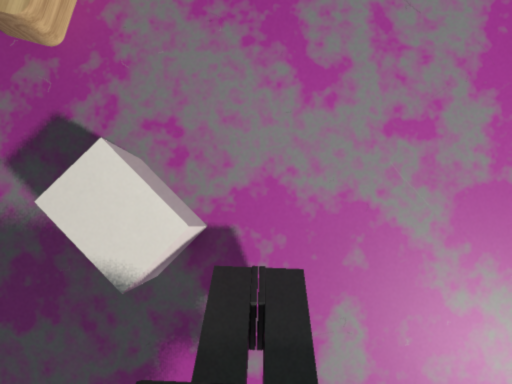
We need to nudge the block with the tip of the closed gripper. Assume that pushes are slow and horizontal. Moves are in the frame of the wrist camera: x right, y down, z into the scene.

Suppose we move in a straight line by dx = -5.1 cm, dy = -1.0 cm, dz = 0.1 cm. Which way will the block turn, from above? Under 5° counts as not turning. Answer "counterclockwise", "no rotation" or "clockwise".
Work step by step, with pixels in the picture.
The push goes from (258, 288) to (104, 258).
In the picture, it goes mostly left.
The center of mass is at (132, 215).
The push's line passes below the center of mass.
Pushing left, below the center of mass, turns it clockwise.
Answer: clockwise
